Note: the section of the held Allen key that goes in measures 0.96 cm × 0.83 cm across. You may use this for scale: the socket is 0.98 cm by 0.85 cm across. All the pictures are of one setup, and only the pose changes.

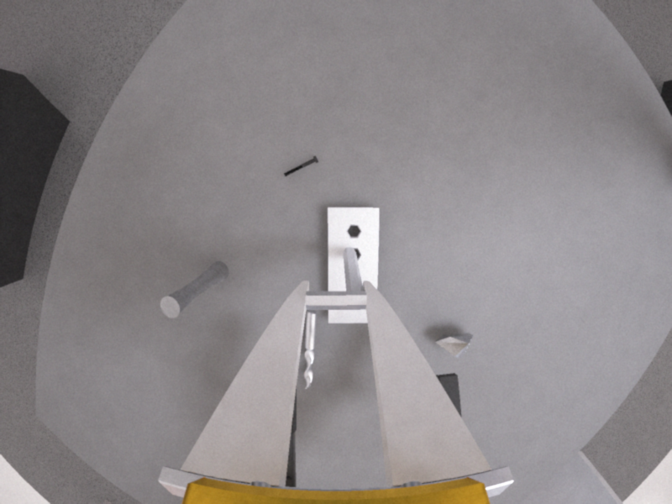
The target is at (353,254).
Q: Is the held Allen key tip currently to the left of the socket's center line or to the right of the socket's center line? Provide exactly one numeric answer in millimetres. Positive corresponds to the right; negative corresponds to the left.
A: -3

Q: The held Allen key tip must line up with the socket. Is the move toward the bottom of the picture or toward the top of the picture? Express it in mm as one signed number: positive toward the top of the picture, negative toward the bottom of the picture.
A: -2

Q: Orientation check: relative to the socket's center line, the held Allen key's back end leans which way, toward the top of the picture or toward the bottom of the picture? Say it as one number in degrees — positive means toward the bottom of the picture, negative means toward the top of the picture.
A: 8

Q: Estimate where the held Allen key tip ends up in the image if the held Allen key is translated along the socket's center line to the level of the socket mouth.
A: (349,252)

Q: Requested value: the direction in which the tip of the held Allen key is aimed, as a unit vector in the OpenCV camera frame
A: [-0.01, -0.33, 0.94]

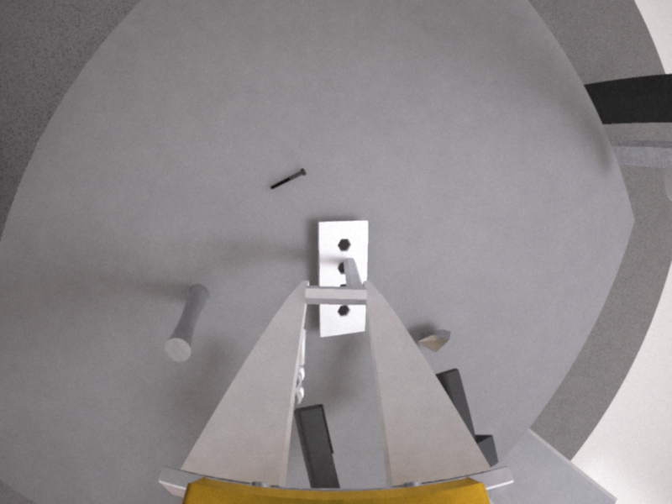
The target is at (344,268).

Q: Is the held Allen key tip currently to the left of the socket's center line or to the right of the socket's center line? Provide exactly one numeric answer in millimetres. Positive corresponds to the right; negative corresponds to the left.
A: 4

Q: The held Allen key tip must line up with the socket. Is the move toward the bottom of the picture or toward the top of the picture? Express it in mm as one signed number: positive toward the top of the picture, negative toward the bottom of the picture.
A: -4

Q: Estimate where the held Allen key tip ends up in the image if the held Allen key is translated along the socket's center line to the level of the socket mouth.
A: (349,262)

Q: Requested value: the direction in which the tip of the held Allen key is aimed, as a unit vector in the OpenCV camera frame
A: [0.00, -0.20, 0.98]

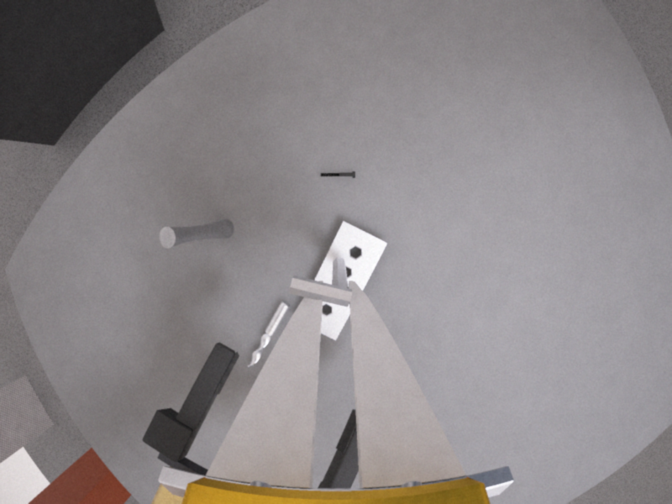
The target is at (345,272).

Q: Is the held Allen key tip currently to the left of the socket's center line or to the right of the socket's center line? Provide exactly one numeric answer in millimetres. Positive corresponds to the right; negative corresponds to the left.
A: -4

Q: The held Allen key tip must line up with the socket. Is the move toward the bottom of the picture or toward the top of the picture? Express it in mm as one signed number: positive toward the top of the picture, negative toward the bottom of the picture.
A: -9

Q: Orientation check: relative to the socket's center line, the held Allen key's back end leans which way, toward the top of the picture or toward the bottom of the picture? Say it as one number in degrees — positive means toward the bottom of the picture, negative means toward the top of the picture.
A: 3

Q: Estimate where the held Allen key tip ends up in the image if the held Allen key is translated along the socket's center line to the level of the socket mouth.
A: (340,260)

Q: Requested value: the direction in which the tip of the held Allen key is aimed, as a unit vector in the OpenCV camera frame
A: [0.00, -0.20, 0.98]

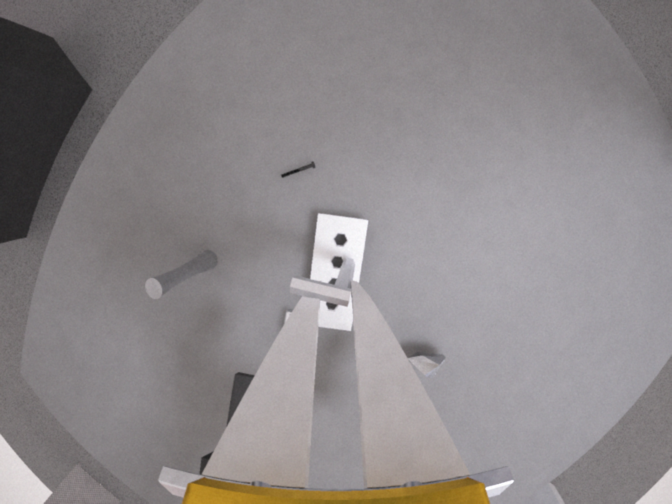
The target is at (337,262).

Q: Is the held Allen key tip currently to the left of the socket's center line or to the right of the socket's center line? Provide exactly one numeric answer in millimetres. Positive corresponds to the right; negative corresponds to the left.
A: 9

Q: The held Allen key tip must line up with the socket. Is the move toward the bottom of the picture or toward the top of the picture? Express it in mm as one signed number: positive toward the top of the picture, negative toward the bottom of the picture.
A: 0

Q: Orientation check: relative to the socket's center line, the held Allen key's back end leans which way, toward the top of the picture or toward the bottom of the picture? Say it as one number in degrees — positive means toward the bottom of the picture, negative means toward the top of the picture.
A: 0

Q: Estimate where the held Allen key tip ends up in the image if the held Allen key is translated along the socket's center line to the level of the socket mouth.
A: (349,262)

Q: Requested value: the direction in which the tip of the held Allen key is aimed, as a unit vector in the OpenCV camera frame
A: [0.10, -0.19, 0.98]

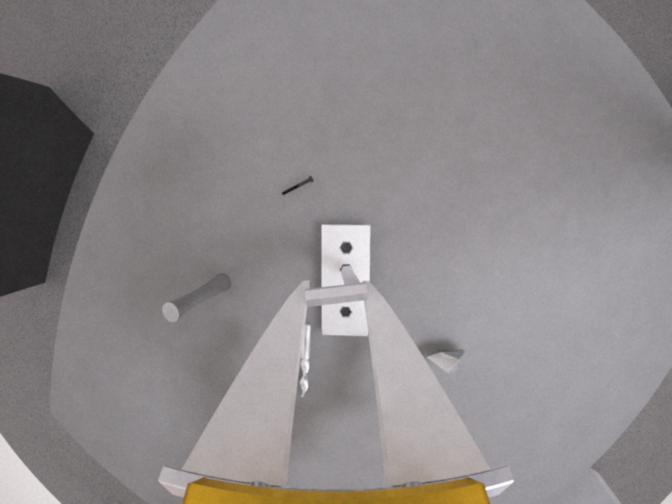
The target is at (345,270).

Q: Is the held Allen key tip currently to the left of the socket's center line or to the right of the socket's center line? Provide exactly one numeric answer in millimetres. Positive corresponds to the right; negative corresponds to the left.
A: 1

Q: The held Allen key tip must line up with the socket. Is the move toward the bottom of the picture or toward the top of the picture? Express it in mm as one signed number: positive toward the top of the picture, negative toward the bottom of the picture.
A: -1

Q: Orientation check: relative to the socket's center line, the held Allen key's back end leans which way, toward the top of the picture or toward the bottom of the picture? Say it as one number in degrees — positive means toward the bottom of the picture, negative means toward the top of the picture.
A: -4

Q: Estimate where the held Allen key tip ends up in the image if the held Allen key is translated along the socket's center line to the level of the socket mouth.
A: (347,269)

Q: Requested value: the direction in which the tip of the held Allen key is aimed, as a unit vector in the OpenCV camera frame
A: [-0.03, -0.08, 1.00]

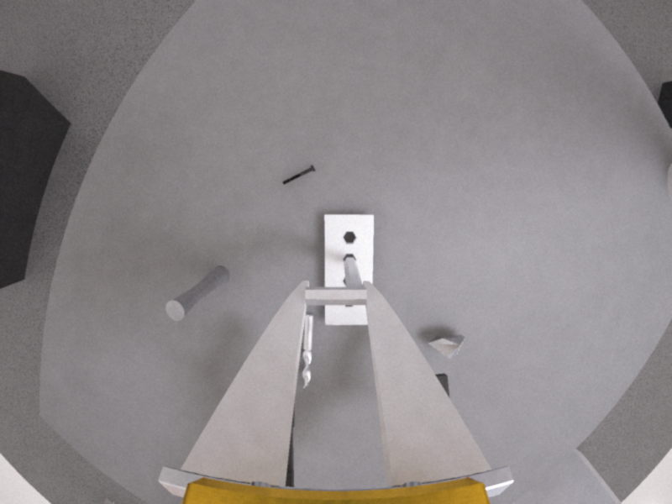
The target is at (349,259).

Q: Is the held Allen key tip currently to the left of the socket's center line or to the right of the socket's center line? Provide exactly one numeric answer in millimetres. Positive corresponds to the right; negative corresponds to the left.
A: 0

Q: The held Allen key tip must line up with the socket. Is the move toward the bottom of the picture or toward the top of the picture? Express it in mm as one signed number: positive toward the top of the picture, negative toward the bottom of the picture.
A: 0

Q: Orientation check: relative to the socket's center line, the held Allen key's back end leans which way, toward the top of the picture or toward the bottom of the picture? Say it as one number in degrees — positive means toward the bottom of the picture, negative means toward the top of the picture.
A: 0

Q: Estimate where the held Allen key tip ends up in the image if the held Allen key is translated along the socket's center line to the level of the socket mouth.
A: (349,259)

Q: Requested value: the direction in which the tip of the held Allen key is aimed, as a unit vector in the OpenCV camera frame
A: [0.00, -0.20, 0.98]

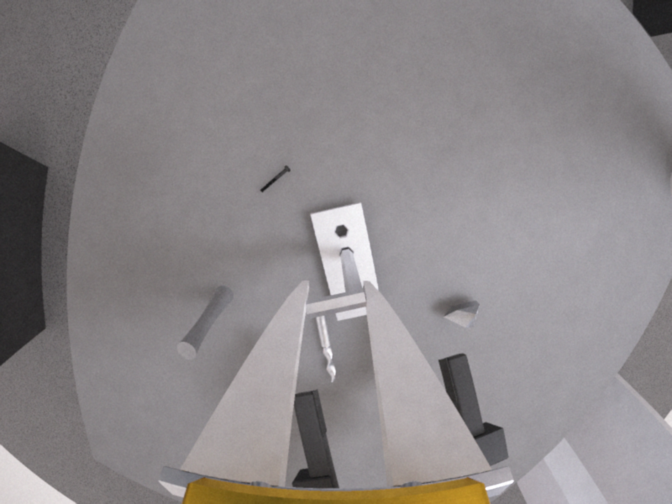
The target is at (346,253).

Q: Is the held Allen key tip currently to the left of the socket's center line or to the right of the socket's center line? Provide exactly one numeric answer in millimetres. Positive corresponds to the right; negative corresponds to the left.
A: 0

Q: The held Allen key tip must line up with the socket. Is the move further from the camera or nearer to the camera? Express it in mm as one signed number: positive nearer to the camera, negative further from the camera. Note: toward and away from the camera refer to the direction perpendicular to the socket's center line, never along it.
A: 0

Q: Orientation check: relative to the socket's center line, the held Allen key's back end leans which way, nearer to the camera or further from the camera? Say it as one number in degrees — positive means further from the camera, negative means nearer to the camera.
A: 0

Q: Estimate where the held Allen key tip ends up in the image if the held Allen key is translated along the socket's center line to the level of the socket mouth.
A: (346,253)

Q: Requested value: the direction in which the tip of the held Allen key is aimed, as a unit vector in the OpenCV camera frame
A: [-0.03, -0.30, 0.95]
